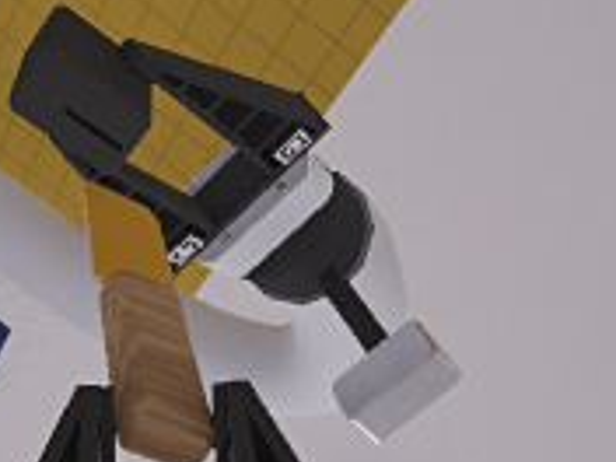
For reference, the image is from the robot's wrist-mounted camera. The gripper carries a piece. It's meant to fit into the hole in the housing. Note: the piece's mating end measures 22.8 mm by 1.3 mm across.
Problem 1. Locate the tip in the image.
[118, 195]
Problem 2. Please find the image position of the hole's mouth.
[93, 129]
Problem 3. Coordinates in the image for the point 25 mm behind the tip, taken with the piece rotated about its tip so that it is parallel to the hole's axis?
[114, 237]
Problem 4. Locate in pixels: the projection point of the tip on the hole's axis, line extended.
[79, 222]
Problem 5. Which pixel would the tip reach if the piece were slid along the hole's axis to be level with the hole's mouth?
[126, 105]
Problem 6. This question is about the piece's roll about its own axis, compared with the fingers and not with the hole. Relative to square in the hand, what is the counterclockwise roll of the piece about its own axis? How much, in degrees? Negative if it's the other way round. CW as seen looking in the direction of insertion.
-30
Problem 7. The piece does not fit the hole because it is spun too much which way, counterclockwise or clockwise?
counterclockwise
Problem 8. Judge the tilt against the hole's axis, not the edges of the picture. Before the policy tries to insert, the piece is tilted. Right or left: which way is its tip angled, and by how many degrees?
Left, 6 degrees
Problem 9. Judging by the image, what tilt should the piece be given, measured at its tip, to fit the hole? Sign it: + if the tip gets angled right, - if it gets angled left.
6°
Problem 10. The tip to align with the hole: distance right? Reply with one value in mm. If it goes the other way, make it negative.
-9.8
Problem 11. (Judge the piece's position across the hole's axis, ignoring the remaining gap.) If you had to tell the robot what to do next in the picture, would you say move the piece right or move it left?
I'd say move it left.
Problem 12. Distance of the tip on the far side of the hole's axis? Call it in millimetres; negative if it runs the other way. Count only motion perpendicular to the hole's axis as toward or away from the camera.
-9.8
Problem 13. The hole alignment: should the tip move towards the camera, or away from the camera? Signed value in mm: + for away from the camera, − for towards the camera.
+9.8
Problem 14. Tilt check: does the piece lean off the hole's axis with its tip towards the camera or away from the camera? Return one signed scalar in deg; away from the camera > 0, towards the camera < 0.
+5
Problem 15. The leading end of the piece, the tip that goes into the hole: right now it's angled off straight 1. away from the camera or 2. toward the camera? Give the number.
1
